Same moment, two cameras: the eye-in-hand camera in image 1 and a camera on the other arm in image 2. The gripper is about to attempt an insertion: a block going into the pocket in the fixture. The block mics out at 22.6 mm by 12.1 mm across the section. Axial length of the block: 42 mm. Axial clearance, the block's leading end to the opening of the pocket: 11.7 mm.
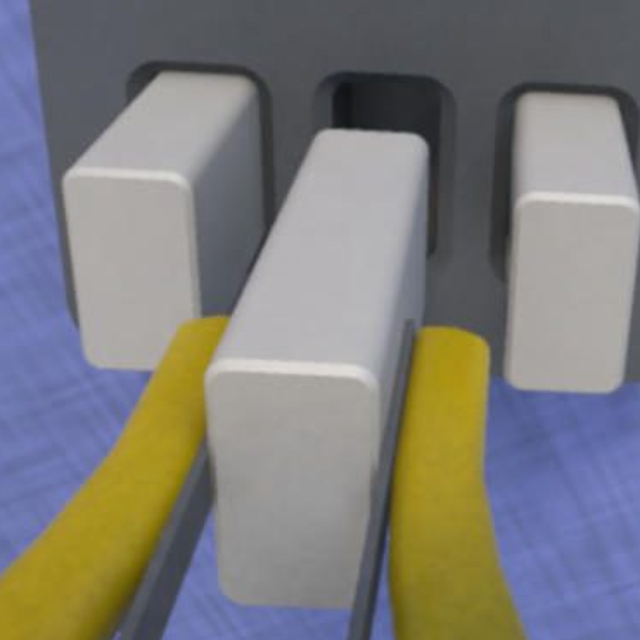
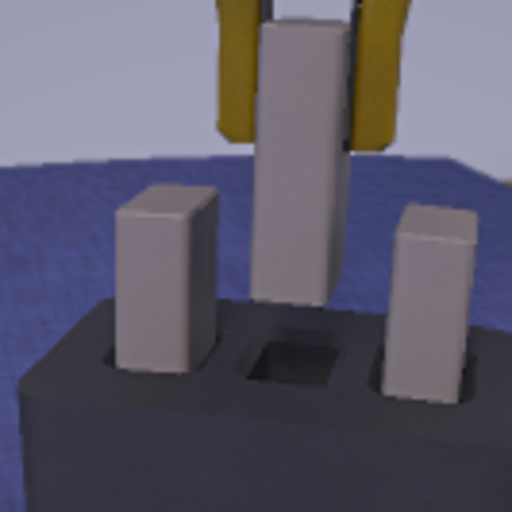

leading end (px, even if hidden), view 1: (371, 225)
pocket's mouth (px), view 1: (383, 181)
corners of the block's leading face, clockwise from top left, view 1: (318, 131), (423, 137), (419, 312), (321, 307)
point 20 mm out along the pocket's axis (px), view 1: (360, 264)
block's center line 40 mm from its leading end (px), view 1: (300, 474)
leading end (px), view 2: (297, 286)
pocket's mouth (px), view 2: (294, 354)
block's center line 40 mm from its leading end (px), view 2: (311, 37)
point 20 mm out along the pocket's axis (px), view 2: (300, 236)
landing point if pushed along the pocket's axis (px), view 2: (294, 355)
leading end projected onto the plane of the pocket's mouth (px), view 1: (383, 179)

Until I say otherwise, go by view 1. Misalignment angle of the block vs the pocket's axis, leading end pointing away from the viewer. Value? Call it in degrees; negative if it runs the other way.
0
